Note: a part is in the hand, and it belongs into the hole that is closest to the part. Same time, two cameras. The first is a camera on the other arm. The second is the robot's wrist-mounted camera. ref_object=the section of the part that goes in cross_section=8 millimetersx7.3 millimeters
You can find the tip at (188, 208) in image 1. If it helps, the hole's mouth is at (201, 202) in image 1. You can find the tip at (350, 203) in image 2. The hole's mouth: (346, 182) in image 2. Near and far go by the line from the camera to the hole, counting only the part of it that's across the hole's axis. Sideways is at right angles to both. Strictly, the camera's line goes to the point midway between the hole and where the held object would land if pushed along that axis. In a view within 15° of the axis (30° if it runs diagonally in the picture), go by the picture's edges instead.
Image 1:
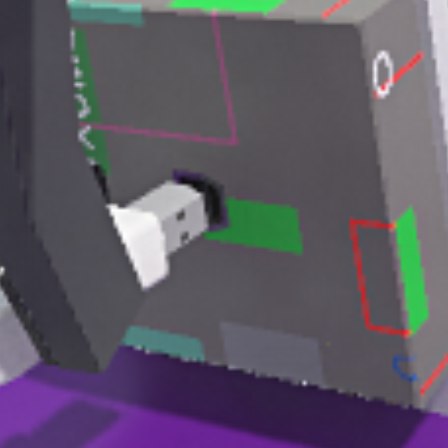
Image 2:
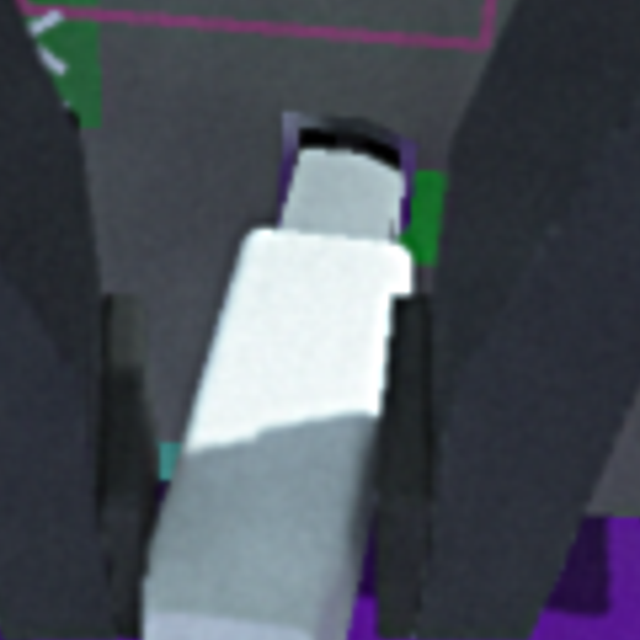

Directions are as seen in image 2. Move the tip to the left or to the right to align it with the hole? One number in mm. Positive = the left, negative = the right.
0.4

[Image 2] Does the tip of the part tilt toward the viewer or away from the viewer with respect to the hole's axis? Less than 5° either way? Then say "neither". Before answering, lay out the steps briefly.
Tip at (350, 203)
30 mm back along its center line: (283, 468)
If it were straight, that would be at (324, 492)
The difference has a component of 18.3 px toward the viewer
At about 11.9 px/mm, that's 18.3 / 11.9 = 1.5 mm
Its tail end leans asin(1.5 / 30) = 3° that way, so its tip points away from the viewer
Answer: neither

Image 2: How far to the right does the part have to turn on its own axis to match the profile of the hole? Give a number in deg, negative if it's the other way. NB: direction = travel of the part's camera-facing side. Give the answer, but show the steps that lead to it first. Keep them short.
Across its tip, its midline runs from (301, 197) to (400, 208)
Matched to the hole, that would run from (301, 196) to (400, 210)
So it's rolled about 2° to the left
Answer: 2

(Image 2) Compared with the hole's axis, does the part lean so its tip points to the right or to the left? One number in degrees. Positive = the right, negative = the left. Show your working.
Tip at (350, 203)
30 mm back along its center line: (283, 468)
If it were straight, that would be at (324, 492)
The difference has a component of 43.2 px to the left
At about 15.53 px/mm, that's 43.2 / 15.53 = 2.8 mm
Its tail end leans asin(2.8 / 30) = 5° that way, so its tip points to the right
Answer: 5

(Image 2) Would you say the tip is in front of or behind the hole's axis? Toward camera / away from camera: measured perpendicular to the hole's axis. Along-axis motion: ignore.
In front
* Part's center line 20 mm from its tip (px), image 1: (101, 263)
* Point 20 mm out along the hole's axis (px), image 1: (127, 264)
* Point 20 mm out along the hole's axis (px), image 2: (330, 362)
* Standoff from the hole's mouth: 4.0 mm
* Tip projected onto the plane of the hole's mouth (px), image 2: (354, 169)
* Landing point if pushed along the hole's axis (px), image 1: (203, 196)
